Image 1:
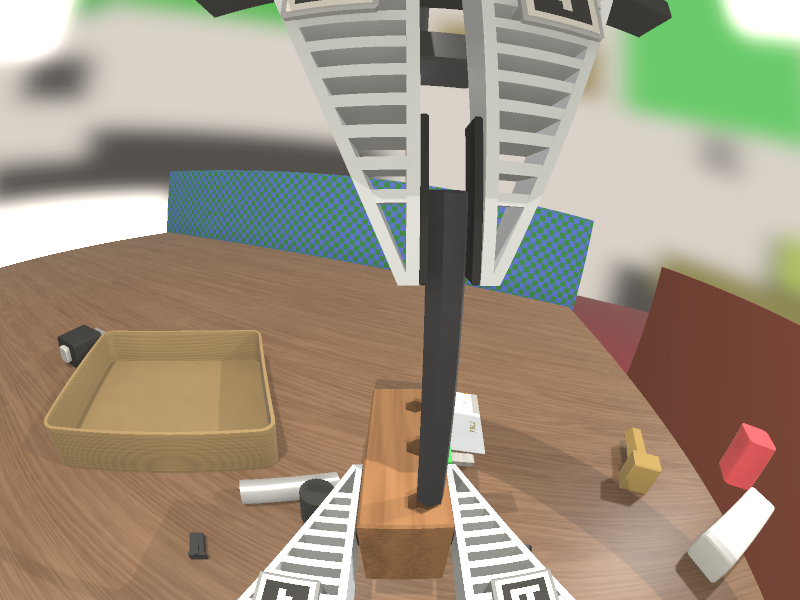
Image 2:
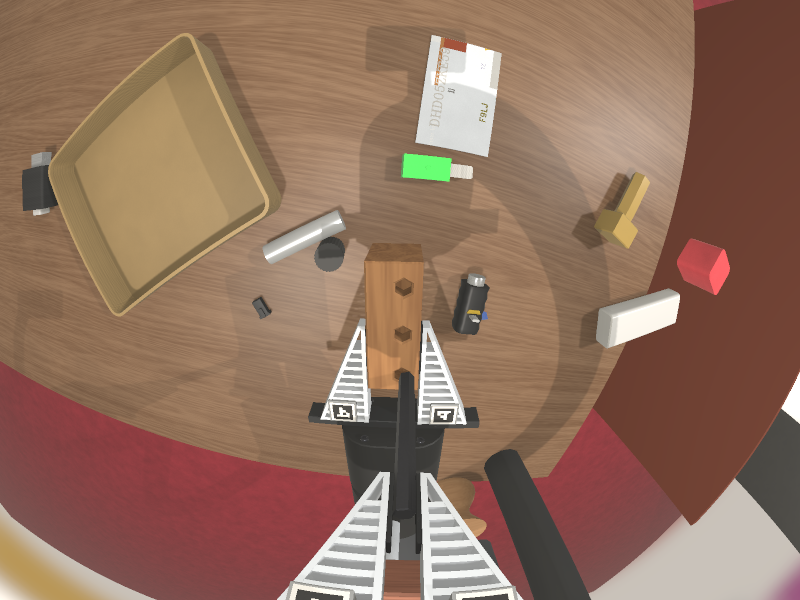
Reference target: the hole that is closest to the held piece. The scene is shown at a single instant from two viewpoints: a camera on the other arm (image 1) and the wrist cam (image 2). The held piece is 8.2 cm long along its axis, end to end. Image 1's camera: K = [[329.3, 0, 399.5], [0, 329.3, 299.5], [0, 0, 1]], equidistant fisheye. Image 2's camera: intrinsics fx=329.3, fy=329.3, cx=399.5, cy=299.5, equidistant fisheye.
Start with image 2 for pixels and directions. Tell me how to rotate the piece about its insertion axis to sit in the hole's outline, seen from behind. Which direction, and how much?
Counterclockwise, 16 degrees

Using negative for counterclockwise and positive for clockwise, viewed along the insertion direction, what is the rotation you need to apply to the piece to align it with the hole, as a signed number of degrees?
-16°

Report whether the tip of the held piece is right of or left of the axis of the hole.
right

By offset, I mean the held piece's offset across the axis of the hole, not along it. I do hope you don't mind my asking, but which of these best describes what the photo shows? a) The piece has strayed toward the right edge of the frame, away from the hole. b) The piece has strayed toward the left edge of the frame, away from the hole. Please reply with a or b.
a

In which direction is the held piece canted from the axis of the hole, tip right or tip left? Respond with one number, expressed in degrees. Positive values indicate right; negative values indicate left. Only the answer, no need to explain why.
0

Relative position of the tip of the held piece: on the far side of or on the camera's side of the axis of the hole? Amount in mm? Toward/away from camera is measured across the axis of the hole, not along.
0.0 mm
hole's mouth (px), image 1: (420, 499)
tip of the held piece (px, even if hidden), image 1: (430, 497)
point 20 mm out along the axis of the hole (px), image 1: (423, 454)
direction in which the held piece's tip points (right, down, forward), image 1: [0.00, 0.95, 0.32]
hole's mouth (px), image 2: (401, 375)
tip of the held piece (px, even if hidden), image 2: (406, 377)
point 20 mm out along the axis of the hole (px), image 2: (400, 399)
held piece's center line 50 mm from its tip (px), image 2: (405, 448)
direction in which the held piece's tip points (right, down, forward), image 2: [0.03, -0.38, 0.92]
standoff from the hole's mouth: 1.1 mm
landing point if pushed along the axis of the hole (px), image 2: (406, 376)
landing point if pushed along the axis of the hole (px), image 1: (430, 499)
